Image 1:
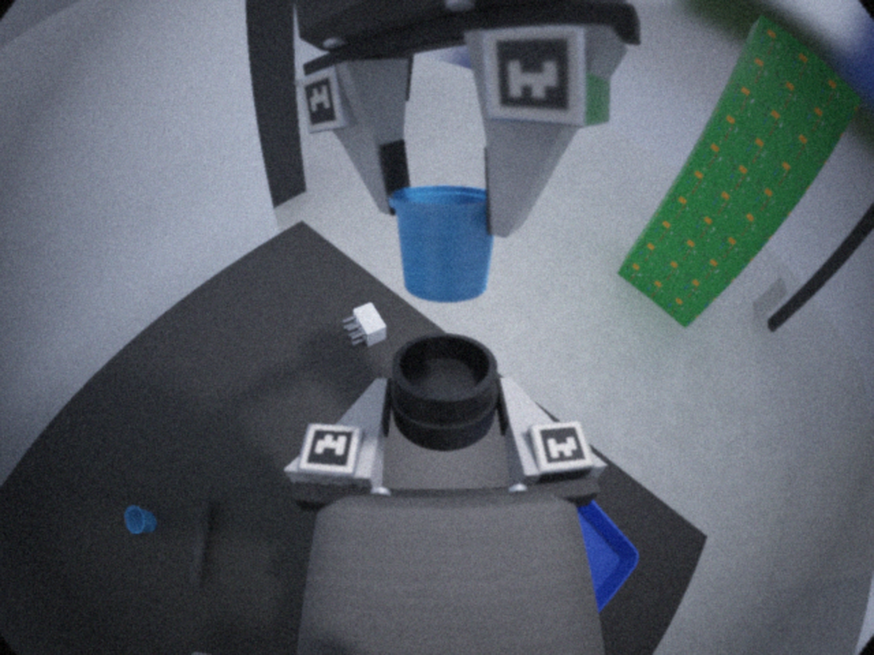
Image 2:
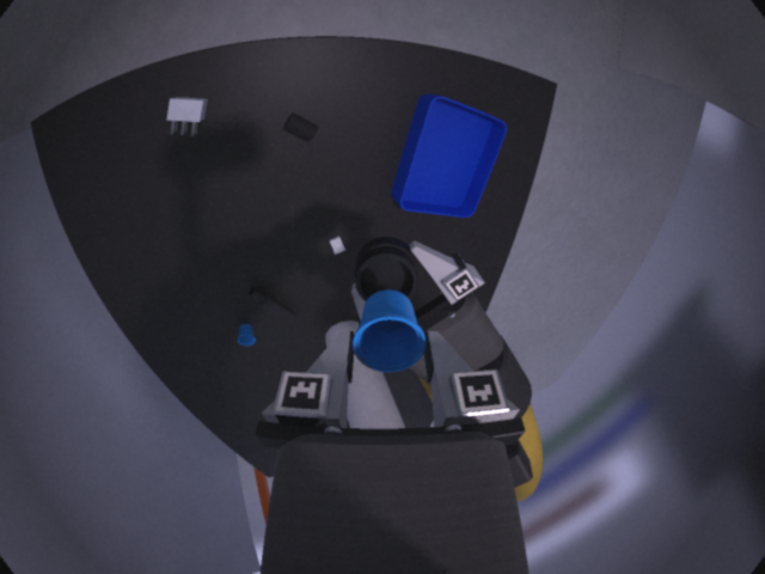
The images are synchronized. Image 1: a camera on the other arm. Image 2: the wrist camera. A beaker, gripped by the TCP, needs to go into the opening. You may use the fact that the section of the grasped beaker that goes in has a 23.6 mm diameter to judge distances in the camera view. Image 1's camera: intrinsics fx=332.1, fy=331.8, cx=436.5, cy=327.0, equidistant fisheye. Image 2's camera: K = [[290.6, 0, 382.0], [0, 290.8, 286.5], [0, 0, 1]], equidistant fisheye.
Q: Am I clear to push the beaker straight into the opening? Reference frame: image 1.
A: Yes. It's lined up and straight, so slide it straight in.
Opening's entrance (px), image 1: (444, 362)
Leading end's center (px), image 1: (445, 283)
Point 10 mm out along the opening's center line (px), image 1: (445, 337)
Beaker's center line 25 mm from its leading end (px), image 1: (446, 195)
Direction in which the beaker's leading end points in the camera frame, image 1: [0.00, 0.84, 0.55]
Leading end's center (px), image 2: (388, 311)
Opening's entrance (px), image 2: (386, 283)
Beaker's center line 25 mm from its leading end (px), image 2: (389, 346)
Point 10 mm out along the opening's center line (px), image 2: (387, 291)
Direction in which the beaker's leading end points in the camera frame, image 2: [-0.01, -0.48, 0.87]
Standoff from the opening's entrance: 29 mm
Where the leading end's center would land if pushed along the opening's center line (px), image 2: (386, 283)
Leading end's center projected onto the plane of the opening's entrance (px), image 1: (444, 362)
